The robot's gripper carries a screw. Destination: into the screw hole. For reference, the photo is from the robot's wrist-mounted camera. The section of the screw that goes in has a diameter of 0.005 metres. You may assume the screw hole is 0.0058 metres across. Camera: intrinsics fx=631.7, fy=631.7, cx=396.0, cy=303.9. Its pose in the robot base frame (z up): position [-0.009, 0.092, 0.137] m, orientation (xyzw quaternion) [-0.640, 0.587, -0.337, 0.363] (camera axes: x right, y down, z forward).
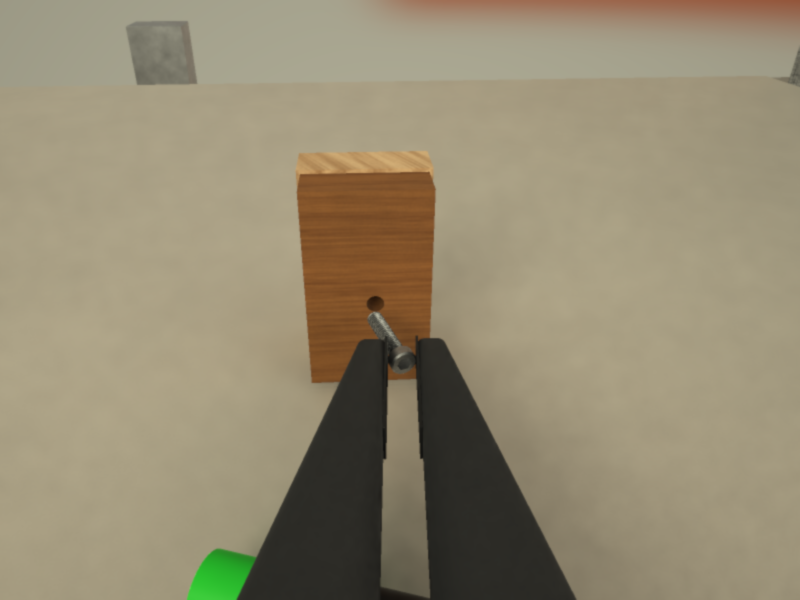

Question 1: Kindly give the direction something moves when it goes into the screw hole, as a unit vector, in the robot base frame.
[0.99, 0.15, 0.00]
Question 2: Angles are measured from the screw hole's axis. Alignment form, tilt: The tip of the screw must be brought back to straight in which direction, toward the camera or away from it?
The tip must be brought back 5° away from the camera.
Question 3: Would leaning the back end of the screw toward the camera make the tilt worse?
No
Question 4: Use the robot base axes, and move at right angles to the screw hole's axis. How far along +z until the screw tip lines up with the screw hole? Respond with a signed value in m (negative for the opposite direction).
0.000
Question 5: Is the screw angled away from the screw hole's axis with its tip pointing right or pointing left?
Left
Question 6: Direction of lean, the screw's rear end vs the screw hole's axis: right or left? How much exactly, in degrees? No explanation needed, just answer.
Right, 18°
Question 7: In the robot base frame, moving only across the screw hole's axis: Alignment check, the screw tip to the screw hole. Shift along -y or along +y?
-y
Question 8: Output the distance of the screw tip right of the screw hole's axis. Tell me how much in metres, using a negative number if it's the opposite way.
-0.001
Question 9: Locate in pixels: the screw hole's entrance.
[375, 303]
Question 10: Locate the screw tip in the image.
[374, 317]
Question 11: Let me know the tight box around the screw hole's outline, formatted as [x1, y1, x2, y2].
[366, 296, 384, 311]
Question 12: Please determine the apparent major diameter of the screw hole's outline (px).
18 px
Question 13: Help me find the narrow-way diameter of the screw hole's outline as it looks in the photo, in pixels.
15 px
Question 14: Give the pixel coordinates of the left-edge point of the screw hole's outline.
[366, 304]
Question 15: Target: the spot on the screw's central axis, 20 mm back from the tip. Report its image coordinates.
[398, 355]
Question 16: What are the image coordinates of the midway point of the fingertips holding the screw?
[401, 350]
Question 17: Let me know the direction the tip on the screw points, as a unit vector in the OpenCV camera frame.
[-0.38, -0.52, 0.76]
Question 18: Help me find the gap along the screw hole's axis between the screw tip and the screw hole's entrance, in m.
0.008 m
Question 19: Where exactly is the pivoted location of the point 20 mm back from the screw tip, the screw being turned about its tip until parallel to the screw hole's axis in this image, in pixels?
[377, 354]
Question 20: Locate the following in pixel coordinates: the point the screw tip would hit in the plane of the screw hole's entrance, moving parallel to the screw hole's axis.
[373, 304]
